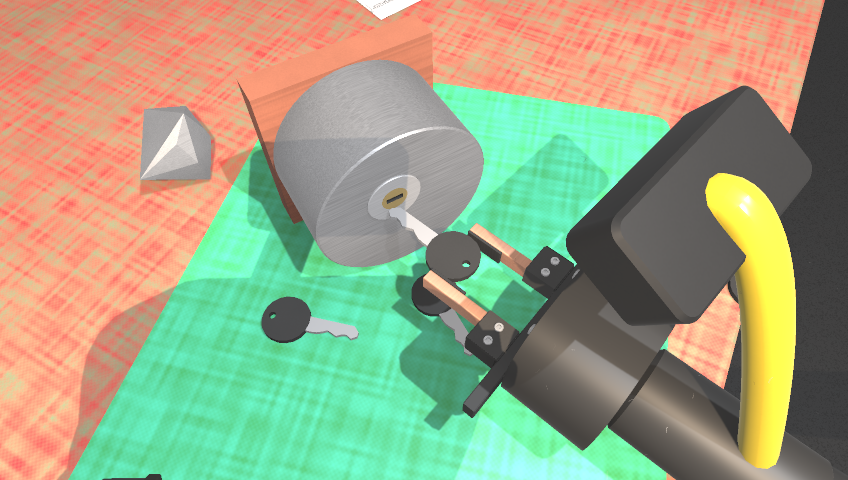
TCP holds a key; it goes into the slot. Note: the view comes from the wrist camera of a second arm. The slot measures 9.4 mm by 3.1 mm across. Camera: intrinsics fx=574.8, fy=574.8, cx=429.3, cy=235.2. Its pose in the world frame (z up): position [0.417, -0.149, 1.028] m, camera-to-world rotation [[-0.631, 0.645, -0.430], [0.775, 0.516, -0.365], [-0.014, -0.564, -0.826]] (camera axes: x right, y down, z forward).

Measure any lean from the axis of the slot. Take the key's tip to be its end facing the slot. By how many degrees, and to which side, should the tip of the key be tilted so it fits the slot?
17.9° to the right
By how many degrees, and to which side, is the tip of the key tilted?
17.9° to the left
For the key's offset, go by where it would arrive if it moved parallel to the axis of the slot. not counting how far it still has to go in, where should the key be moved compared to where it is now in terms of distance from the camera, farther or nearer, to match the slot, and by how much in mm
nearer, 6 mm
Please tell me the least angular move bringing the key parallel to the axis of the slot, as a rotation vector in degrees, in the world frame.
[2, -1, -20]
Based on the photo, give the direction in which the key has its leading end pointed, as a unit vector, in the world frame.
[-0.02, -1.00, 0.04]
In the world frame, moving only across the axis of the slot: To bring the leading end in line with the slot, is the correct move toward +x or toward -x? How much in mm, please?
-x, 3 mm
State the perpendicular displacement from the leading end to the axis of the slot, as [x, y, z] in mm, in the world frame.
[-3.2, 1.2, 7.3]
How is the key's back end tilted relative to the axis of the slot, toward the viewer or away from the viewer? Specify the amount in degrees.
away, 8.2°
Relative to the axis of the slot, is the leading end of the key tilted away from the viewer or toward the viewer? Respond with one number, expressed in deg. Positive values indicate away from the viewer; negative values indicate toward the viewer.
-8.2
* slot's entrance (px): (394, 198)
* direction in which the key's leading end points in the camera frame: [-0.76, -0.55, 0.34]
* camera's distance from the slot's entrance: 29.2 cm
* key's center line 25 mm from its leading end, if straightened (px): (414, 245)
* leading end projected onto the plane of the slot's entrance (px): (389, 209)
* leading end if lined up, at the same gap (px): (395, 199)
